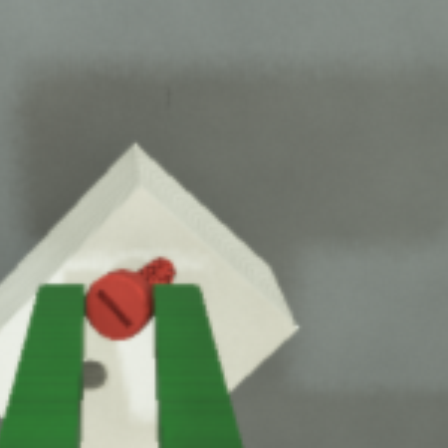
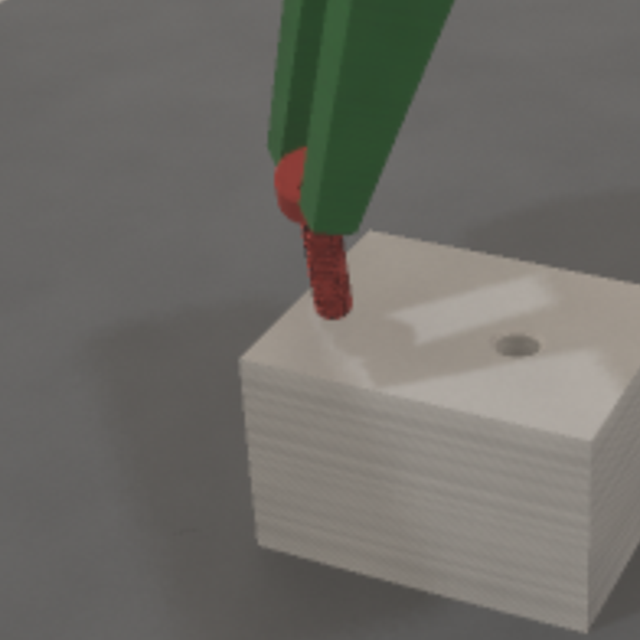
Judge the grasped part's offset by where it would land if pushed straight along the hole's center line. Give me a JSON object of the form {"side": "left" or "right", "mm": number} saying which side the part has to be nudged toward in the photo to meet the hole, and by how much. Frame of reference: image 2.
{"side": "right", "mm": 23.2}
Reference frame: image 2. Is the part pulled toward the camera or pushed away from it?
pushed
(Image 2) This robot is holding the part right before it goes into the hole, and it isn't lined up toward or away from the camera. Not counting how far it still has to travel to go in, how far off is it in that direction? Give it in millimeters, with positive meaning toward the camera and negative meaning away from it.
-5.2 mm
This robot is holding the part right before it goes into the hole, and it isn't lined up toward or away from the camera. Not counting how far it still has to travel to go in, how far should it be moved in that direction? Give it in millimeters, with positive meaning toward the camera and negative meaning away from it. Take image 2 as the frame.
+5.2 mm
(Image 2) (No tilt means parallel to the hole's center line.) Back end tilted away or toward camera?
toward
